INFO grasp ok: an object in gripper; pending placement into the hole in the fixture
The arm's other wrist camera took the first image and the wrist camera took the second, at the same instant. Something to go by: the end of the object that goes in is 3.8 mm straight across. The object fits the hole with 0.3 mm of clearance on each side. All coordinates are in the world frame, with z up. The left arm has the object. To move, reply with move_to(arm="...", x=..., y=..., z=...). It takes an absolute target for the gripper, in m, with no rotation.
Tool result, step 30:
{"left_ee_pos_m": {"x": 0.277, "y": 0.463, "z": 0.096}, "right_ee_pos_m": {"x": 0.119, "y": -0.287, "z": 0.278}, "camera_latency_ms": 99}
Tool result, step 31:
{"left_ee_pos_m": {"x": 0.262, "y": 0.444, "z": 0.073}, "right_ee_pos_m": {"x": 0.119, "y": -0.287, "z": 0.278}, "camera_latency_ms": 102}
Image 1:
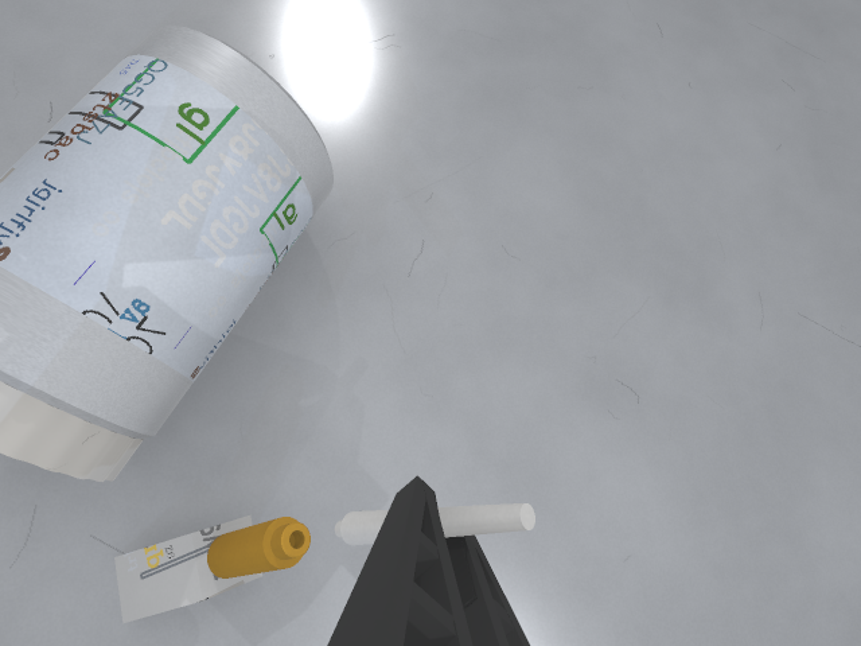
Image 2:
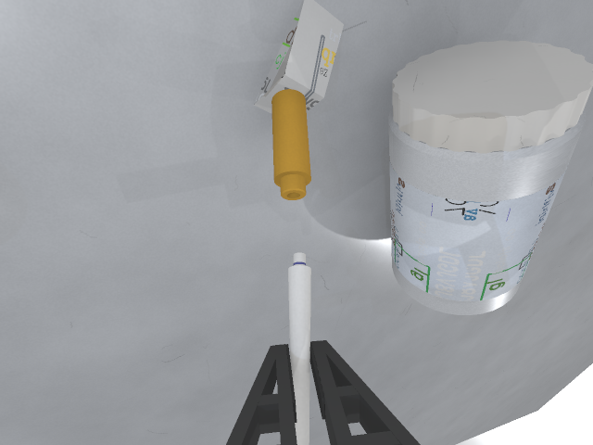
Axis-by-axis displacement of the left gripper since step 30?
{"x": -0.015, "y": -0.019, "z": -0.023}

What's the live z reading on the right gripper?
0.278 m
